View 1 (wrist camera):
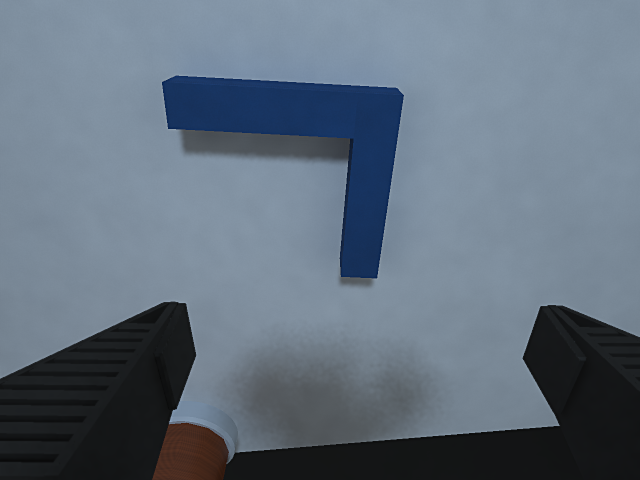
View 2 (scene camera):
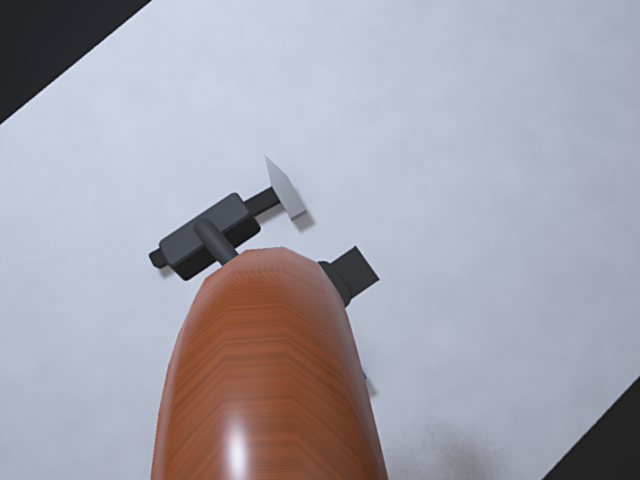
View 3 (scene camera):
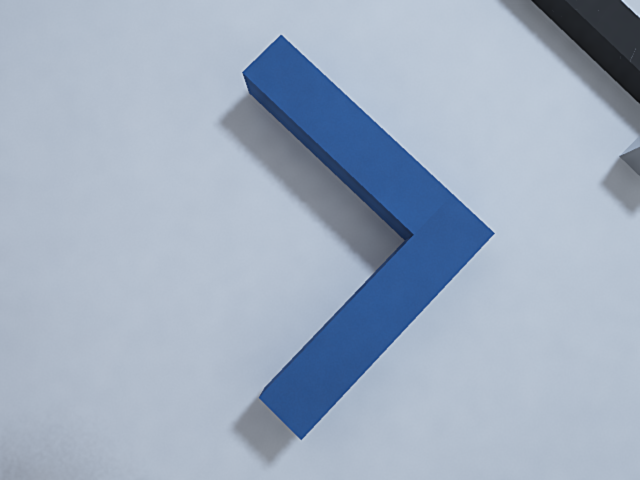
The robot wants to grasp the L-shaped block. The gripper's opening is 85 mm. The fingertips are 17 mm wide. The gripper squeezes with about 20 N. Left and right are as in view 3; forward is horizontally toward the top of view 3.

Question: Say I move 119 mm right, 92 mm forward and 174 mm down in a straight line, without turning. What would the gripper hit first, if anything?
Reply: The hammer
